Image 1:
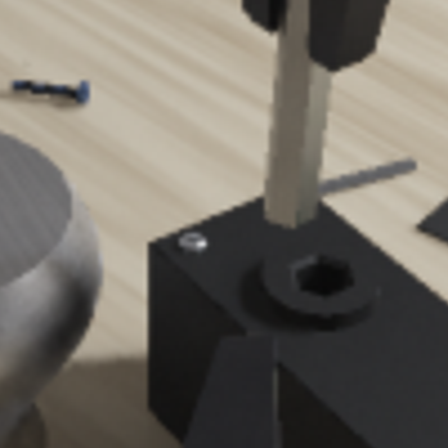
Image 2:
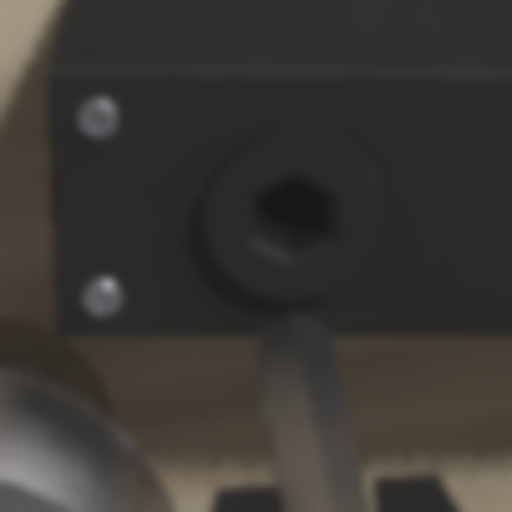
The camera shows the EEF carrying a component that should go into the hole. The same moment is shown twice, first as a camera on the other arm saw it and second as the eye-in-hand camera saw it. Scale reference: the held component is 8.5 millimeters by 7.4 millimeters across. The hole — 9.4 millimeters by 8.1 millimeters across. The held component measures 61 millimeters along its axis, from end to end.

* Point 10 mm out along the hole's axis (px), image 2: (298, 256)
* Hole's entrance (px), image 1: (321, 275)
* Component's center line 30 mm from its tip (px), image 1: (306, 48)
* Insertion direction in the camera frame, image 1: [-0.07, 0.78, 0.63]
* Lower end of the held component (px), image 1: (288, 213)
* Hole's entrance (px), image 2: (293, 220)
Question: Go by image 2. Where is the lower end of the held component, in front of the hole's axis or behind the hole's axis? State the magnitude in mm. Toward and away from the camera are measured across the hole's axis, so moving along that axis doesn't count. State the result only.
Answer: Behind, 7.4 mm
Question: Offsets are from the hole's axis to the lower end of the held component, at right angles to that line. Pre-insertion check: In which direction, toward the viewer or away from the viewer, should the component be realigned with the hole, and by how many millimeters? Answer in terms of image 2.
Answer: Toward the viewer, 7.4 mm
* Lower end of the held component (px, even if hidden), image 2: (293, 344)
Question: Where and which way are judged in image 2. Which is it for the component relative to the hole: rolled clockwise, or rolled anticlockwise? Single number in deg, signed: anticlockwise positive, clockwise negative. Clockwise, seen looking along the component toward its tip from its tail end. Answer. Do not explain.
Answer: 4
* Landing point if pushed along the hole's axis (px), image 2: (286, 282)
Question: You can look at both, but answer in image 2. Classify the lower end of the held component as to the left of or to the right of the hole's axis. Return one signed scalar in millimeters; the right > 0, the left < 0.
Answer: -1.6
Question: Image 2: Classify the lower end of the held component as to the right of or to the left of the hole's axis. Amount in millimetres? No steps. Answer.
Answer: Left, 1.6 mm
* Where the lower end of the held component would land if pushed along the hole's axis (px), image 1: (283, 290)
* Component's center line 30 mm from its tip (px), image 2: (321, 494)
